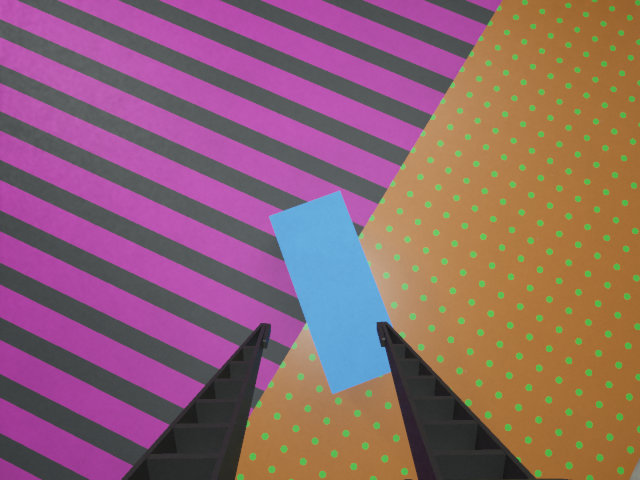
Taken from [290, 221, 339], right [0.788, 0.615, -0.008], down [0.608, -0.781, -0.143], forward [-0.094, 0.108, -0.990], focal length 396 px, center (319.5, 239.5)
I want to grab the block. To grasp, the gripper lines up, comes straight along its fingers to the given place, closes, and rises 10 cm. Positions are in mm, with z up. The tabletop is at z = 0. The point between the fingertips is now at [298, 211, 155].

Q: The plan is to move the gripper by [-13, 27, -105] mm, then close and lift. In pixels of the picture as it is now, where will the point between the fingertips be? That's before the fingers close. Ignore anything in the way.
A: [333, 274]

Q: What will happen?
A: A finger hits the block on the way in.

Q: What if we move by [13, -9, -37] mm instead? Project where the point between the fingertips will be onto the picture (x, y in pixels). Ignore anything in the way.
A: [332, 349]

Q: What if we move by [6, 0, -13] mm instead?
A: [333, 332]

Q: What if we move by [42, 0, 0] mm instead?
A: [398, 385]

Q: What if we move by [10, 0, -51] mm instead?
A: [337, 330]
